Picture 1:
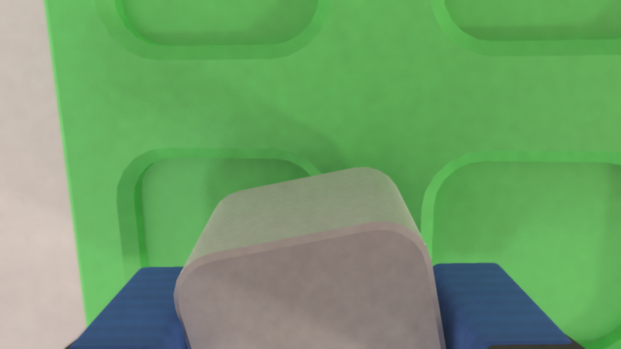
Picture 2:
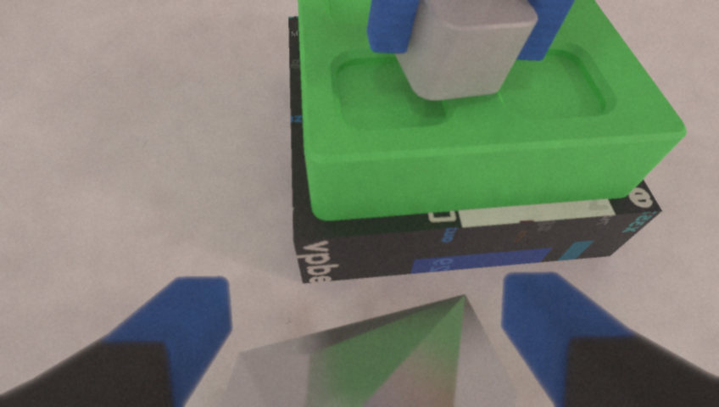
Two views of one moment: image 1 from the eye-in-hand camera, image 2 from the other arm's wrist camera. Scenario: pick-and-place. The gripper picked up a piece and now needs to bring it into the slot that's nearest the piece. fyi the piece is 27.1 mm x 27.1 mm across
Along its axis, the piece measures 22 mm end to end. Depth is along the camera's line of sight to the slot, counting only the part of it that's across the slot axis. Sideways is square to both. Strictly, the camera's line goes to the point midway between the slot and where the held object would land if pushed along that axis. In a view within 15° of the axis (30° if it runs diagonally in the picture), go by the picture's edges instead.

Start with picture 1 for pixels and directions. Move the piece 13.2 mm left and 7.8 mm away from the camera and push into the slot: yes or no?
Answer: No. Tilt the piece's tail end 6.6° left, pivoting on its leading end. Turn it 11.0° clockwise, as seen from its tail end. Then make that move, and guide it straight in.
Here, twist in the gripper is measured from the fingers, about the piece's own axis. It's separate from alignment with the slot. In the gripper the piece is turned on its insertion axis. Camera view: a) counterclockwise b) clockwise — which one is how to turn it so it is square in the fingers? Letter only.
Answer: b
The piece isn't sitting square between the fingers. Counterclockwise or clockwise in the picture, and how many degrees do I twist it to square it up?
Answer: Clockwise, 11.0°
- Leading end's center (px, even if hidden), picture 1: (316, 264)
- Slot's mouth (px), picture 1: (225, 254)
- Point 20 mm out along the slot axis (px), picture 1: (180, 317)
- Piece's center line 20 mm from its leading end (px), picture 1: (317, 343)
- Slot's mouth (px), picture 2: (391, 84)
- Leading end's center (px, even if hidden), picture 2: (444, 65)
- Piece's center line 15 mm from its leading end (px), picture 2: (462, 18)
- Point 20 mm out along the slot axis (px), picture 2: (397, 22)
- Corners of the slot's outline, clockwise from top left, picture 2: (334, 54), (431, 49), (454, 119), (343, 126)
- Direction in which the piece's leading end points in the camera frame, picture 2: [-0.14, 0.53, 0.83]
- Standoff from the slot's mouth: 5.2 mm
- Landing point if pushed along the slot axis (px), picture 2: (441, 79)
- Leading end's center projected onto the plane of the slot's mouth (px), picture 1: (320, 251)
